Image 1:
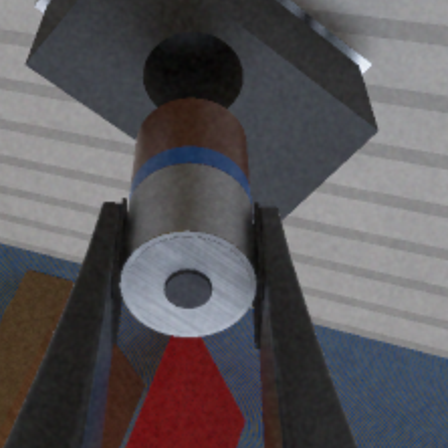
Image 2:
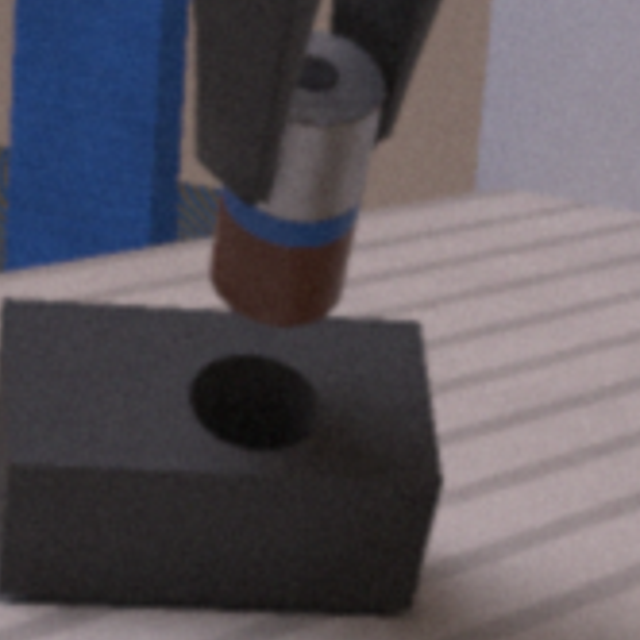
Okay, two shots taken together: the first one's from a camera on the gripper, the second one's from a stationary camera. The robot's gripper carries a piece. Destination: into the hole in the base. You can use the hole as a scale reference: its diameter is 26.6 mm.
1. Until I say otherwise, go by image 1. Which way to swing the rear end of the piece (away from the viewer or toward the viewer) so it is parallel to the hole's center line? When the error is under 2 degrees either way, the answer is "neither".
neither
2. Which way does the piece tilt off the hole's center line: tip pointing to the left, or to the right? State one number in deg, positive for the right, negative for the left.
0
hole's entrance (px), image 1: (193, 77)
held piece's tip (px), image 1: (191, 145)
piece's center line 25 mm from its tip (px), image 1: (190, 208)
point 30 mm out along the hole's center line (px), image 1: (191, 137)
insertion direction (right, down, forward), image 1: [0.02, -0.49, 0.87]
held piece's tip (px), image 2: (276, 279)
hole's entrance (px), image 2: (255, 402)
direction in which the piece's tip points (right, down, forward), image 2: [-0.19, 0.55, 0.82]
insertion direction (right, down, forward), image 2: [-0.19, 0.55, 0.81]
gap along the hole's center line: 33.5 mm
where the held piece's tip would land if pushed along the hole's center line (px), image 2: (253, 402)
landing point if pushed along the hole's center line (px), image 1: (193, 78)
